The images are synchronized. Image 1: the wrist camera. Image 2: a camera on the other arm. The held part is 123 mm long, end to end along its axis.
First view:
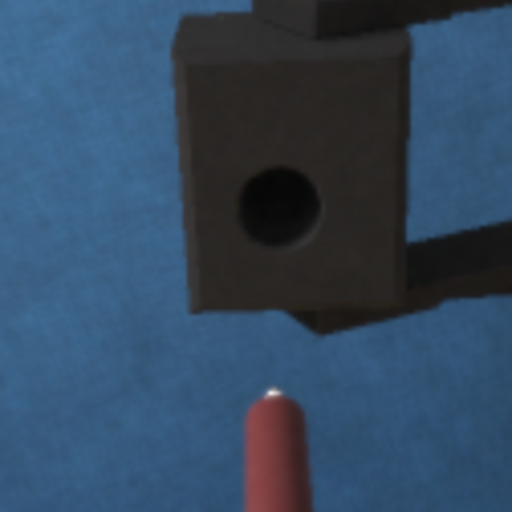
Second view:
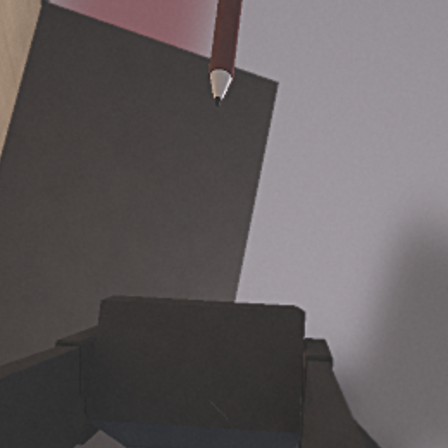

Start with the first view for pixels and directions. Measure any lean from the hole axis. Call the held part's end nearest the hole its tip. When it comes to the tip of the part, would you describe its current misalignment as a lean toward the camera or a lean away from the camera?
Away
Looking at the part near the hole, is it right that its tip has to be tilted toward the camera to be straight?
Yes
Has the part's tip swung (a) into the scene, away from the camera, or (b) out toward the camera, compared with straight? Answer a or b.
a
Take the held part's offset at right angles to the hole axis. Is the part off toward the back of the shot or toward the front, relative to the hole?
Toward the back
